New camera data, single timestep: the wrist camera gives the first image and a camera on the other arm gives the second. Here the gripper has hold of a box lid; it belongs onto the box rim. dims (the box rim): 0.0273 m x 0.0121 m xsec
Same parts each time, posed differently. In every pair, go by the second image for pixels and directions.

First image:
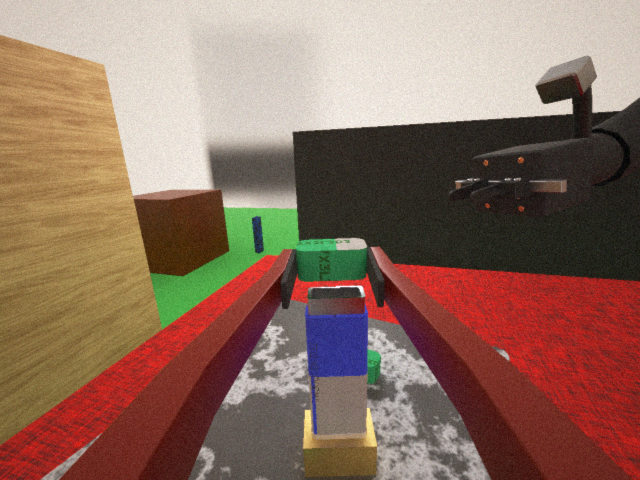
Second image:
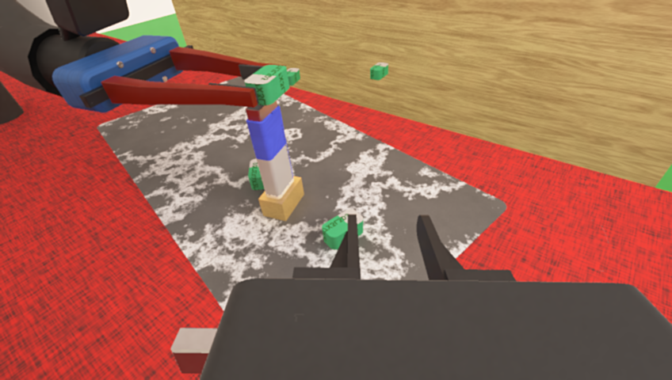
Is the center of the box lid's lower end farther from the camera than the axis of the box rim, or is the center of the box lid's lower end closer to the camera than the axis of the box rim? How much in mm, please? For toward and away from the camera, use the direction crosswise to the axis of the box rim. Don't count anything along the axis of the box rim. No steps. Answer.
4.0 mm closer
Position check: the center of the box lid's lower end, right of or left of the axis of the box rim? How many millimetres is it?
8.0 mm right
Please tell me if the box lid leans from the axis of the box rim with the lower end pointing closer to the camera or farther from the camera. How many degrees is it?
0°
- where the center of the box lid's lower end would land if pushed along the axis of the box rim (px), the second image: (271, 102)
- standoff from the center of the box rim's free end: 6.1 mm

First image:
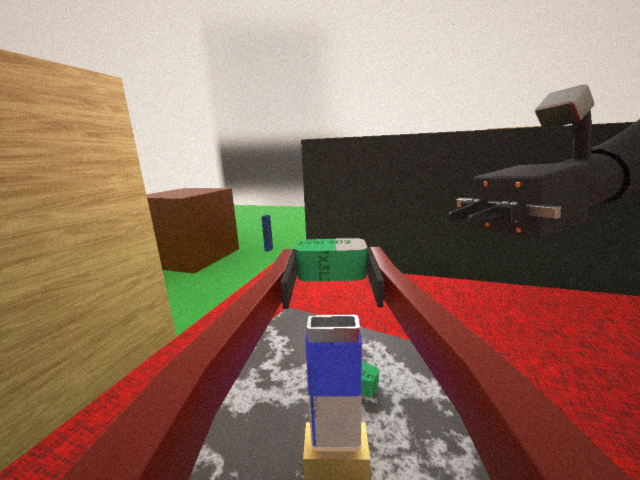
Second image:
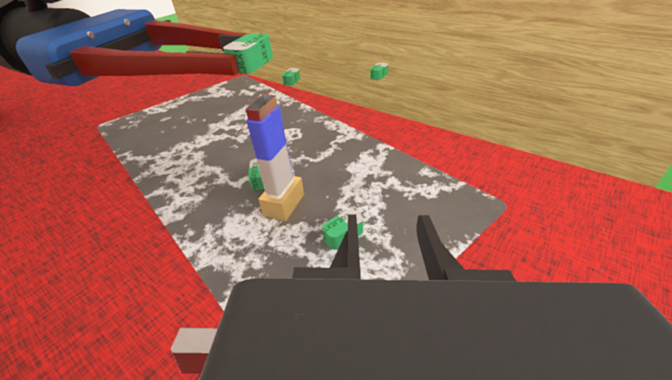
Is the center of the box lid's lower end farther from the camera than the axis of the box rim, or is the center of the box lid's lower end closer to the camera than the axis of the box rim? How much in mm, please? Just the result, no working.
0.0 mm
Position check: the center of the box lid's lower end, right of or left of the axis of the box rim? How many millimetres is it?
0.0 mm
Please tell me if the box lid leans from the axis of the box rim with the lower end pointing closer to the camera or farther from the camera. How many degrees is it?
0°
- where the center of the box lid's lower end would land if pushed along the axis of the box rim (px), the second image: (260, 102)
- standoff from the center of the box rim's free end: 28.0 mm

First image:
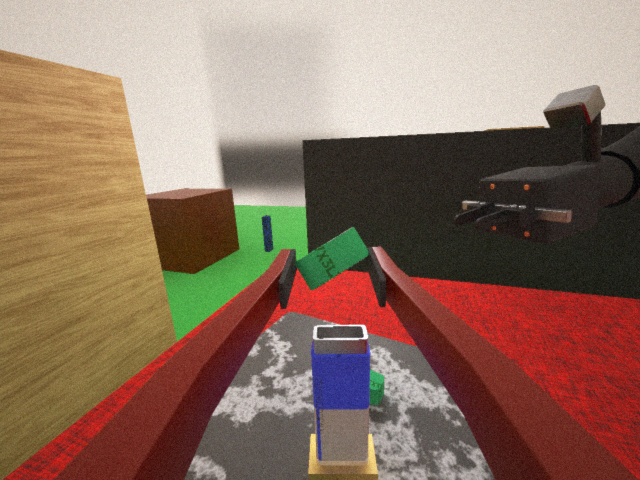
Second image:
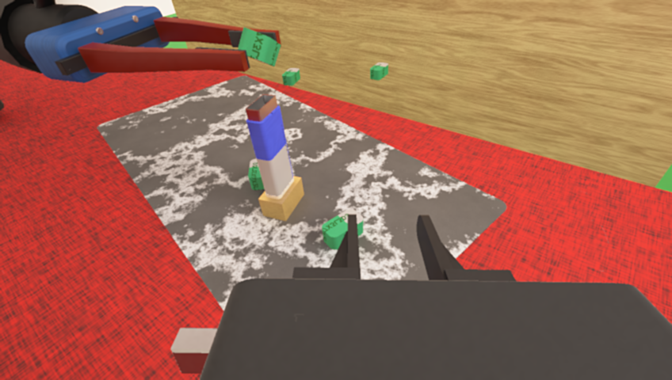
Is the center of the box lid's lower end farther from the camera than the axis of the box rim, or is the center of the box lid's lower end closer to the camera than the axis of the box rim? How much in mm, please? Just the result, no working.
3.2 mm closer
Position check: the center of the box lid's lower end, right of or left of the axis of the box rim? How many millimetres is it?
3.8 mm right
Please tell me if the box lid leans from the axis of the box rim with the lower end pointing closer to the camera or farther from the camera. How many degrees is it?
17° closer
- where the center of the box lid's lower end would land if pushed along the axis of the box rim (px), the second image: (266, 103)
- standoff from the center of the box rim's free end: 31.7 mm

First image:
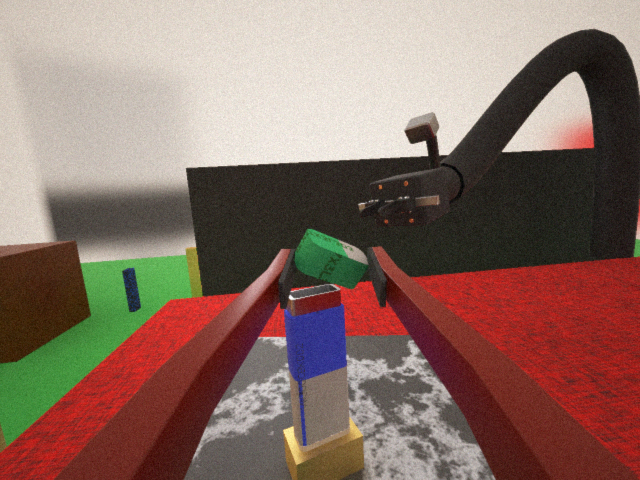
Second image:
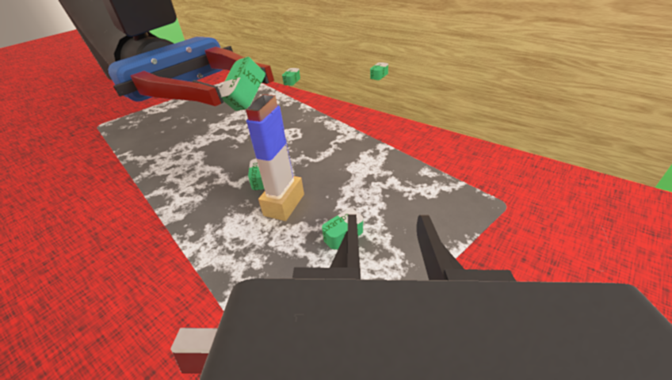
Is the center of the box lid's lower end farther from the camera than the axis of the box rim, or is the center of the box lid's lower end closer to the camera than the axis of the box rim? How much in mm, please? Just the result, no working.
2.4 mm closer
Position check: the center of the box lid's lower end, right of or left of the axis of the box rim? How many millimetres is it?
5.9 mm left
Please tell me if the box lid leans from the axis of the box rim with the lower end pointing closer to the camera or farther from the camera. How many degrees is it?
8° farther
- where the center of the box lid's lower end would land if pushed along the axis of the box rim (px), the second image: (253, 104)
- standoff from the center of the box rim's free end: 10.3 mm

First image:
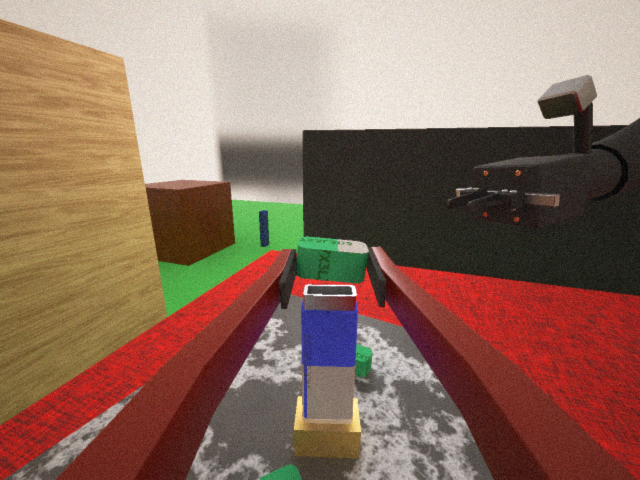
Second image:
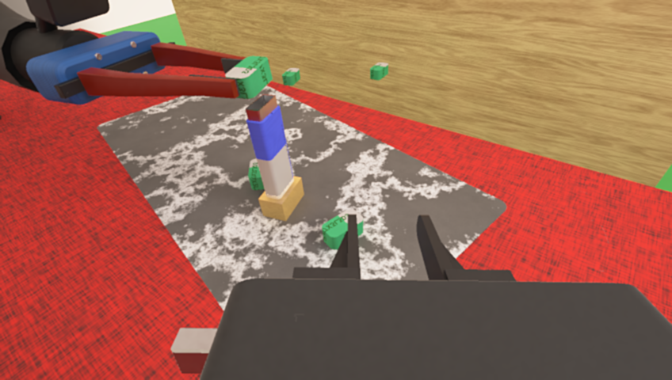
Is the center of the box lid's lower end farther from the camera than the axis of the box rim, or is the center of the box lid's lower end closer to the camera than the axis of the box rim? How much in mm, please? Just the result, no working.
2.4 mm farther
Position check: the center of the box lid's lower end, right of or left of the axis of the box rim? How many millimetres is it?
3.0 mm left
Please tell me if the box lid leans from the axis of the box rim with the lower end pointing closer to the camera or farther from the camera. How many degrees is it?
4° farther
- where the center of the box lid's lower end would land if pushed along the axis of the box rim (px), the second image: (256, 101)
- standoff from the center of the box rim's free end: 11.3 mm
